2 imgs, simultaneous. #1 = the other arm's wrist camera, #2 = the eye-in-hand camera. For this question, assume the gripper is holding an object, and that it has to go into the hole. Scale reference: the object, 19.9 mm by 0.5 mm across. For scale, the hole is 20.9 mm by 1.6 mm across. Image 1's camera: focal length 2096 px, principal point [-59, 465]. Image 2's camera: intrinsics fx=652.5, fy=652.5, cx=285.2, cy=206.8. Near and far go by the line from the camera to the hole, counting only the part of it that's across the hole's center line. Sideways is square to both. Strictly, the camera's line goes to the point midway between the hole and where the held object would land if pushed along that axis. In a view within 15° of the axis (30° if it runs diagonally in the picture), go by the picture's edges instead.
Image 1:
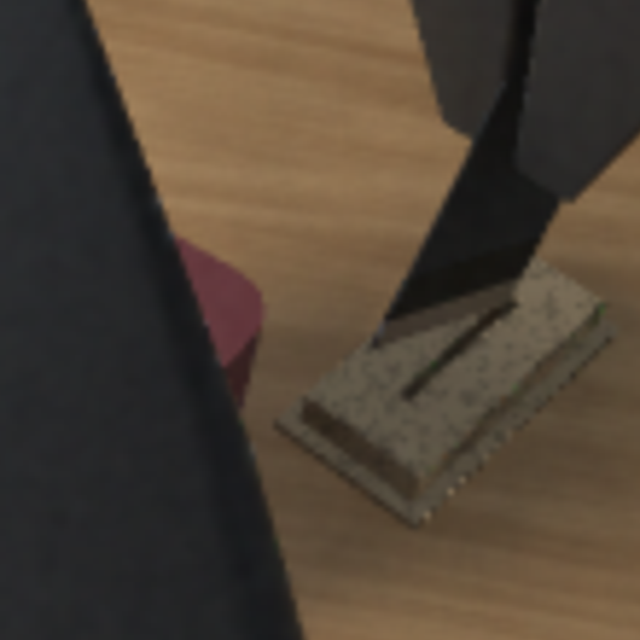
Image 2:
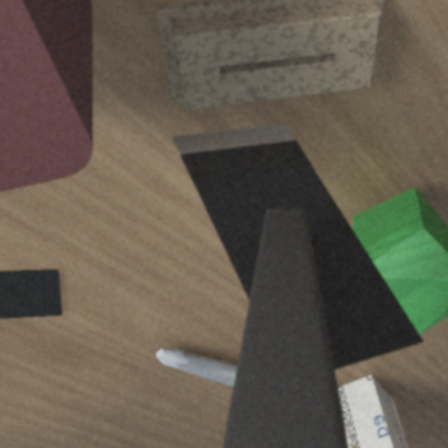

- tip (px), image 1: [439, 325]
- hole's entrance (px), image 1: [460, 346]
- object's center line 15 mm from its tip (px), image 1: [495, 218]
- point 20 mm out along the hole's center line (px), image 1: [502, 228]
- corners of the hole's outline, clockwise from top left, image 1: [398, 394], [508, 292], [520, 300], [409, 402]
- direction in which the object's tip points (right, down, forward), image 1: [-0.21, 0.67, 0.71]
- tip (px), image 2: [231, 131]
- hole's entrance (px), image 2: [279, 64]
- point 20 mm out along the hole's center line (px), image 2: [303, 142]
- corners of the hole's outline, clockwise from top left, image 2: [219, 67], [337, 53], [337, 61], [220, 75]
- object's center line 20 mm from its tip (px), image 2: [281, 221]
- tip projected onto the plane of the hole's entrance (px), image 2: [220, 77]
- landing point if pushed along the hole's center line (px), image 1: [412, 405]
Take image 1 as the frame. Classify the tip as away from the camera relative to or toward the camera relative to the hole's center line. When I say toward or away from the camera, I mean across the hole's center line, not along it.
toward
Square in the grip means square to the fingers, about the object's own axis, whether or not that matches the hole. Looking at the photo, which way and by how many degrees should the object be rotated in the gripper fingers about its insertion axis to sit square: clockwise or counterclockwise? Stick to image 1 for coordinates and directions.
counterclockwise, 13.8°
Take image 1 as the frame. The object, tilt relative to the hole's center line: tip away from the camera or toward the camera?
toward
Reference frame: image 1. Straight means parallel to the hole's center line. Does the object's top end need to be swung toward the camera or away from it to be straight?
The top end needs to be swung toward the camera.
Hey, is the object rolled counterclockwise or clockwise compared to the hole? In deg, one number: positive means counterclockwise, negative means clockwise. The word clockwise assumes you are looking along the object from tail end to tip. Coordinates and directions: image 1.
-14.0
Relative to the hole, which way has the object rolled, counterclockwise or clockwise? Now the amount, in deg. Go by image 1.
14.0 degrees clockwise
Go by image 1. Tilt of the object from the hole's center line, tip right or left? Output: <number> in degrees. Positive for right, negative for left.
-6.9
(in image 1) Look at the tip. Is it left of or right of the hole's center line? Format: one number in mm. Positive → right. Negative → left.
-2.8
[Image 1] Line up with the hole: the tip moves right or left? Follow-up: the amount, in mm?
2.8 mm right
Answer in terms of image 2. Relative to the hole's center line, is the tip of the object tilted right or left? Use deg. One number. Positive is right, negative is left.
-12.7
